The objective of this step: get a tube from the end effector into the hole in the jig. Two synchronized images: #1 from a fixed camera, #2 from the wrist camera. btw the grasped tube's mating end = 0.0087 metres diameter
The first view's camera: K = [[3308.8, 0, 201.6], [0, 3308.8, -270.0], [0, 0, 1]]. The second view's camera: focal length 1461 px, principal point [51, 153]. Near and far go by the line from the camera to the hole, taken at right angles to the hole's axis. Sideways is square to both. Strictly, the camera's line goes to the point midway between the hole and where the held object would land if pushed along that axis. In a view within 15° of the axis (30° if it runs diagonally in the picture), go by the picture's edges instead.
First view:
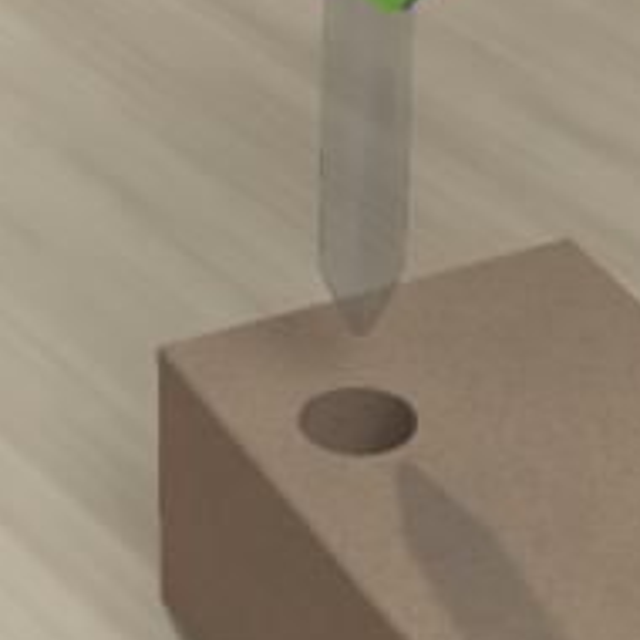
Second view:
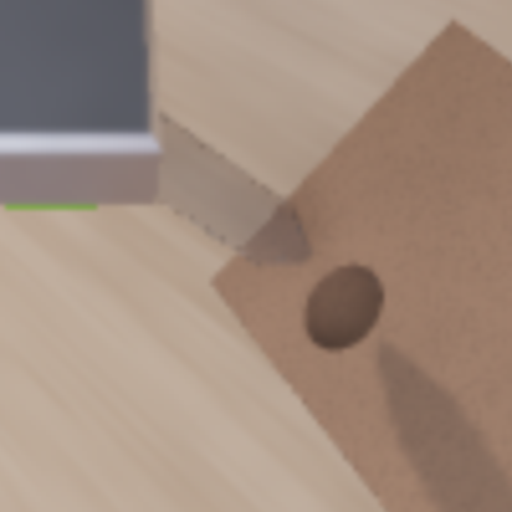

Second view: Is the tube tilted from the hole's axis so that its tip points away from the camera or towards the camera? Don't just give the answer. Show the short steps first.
If it were straight, the tube would be seen about 44° from end-on
It's seen about 42° from end-on
Its tail end leans 44 - 42 = 2° towards the camera, so its tip points away from the camera
Answer: Away
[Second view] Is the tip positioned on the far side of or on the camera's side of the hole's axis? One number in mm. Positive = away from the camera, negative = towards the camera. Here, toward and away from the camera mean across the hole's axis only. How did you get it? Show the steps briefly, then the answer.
The second view: tip at [304, 255], hole at [342, 307]
The first view: tip at [359, 329], hole at [357, 420]
Let g be the gap along the axis, d the offset away from the second view's camera, and s the offset downward in the second view
s ≈ -2.6 mm
In the second view it looks 7.6 mm out along the axis: 0.66 g + 0.75 d + 0.01 s = 7.6
In the first view it looks 0.1 mm across the axis (right is positive): -0.63 d - 0.78 s = 0.1
Solving: g = 8.1 mm, d = 3.1 mm
Answer: +3.1
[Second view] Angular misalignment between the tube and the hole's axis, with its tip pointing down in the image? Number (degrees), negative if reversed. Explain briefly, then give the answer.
Tip at [304, 255]
20 mm back along its center line: [210, 191]
If it were straight, that would be at [208, 187]
The difference has a component of 2.3 px down in the image
At about 8.38 px/mm, that's 2.3 / 8.38 = 0.3 mm
Its tail end leans asin(0.3 / 20) = 1° that way, so its tip points up in the image
Answer: -1
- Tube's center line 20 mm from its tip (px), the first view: [364, 156]
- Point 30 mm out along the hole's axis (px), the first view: [362, 156]
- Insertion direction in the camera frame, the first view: [0.00, 0.93, 0.38]
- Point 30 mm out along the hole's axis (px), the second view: [200, 208]
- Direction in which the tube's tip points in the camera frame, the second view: [0.67, 0.42, 0.61]
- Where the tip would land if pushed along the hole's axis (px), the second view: [339, 280]
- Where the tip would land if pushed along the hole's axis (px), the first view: [358, 397]
